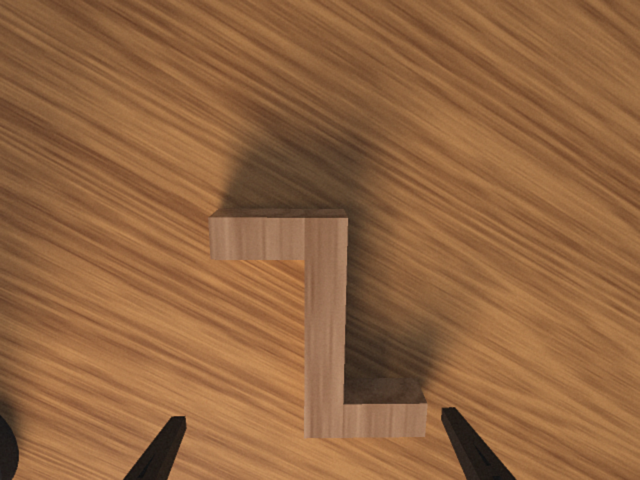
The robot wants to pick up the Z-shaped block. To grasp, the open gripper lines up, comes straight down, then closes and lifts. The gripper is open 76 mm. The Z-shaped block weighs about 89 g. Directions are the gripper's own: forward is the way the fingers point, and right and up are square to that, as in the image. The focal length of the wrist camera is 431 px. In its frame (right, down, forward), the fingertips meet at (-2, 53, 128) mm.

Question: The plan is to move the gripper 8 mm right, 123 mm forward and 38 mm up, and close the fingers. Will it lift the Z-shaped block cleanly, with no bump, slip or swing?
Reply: No
